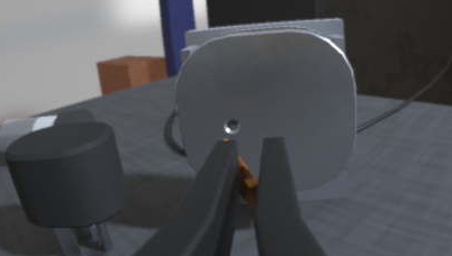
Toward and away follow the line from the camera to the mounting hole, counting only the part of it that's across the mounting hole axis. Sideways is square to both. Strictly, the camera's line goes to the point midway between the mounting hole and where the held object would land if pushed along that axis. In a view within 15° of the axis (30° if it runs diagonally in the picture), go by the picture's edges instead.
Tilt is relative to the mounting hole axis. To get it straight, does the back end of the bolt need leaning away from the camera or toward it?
Away from the camera
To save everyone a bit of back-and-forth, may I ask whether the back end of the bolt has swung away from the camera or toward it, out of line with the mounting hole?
Toward
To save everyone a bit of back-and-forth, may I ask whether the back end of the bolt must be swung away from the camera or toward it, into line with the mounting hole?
Away
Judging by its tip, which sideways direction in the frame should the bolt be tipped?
Right
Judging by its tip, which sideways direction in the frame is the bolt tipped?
Left
